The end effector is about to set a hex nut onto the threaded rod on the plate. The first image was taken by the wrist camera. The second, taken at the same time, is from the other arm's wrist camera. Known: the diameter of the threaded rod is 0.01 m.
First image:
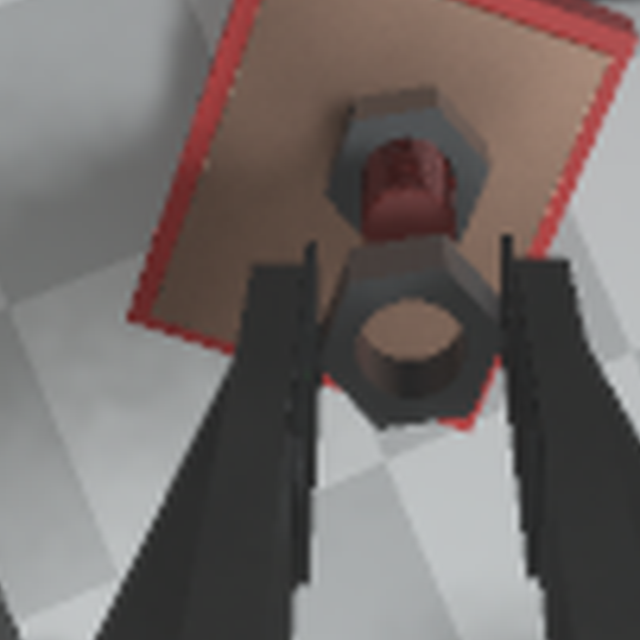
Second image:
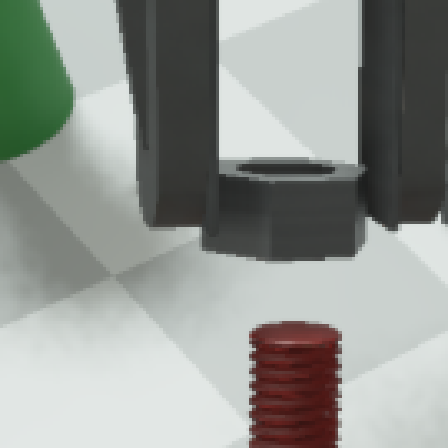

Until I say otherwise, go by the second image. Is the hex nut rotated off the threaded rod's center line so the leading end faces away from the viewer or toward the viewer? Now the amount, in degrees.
Toward, 1°
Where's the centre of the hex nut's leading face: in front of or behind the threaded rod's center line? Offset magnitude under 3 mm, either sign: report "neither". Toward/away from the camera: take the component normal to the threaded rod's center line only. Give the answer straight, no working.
Behind
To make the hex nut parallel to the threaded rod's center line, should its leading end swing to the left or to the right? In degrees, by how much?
0°
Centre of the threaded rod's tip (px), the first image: (409, 232)
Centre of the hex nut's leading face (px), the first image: (410, 312)
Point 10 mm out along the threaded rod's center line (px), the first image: (410, 270)
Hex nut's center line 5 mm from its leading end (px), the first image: (411, 334)
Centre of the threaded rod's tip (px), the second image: (295, 331)
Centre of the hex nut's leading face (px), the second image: (286, 247)
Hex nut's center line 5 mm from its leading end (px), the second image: (286, 201)
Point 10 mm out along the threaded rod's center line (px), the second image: (296, 238)
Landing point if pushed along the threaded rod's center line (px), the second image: (285, 319)
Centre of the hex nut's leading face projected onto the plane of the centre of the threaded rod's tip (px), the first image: (409, 281)
